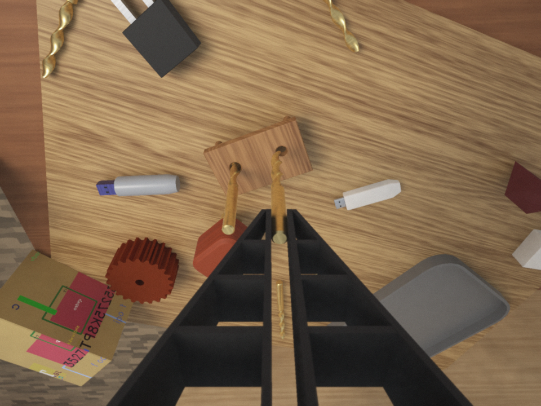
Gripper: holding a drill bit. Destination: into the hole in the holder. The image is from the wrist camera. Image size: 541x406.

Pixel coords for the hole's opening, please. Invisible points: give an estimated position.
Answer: [281, 151]

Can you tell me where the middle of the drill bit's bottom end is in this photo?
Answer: [276, 154]

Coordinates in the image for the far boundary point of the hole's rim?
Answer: [282, 156]

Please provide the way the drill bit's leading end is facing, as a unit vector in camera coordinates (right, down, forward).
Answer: [0.00, -0.49, 0.87]

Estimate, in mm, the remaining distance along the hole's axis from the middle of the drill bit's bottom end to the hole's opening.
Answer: 12.8 mm

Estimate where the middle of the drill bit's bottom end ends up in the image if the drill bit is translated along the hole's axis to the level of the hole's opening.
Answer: [275, 144]

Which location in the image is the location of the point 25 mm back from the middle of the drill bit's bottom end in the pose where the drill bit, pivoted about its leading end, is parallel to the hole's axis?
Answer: [278, 178]

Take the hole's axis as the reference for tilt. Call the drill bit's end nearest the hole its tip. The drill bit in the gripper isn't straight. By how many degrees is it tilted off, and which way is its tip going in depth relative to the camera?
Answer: 5.7°, tip away from the camera

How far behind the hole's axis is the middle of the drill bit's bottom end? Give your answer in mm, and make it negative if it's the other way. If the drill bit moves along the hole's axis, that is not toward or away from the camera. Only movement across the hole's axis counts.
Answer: -5.2

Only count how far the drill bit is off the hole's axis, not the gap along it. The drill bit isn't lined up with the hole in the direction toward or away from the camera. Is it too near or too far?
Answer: Too near

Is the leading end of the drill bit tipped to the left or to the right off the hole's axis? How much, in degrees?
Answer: 1.0° right

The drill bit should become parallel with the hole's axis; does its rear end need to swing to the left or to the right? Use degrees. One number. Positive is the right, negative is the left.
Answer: 1.0
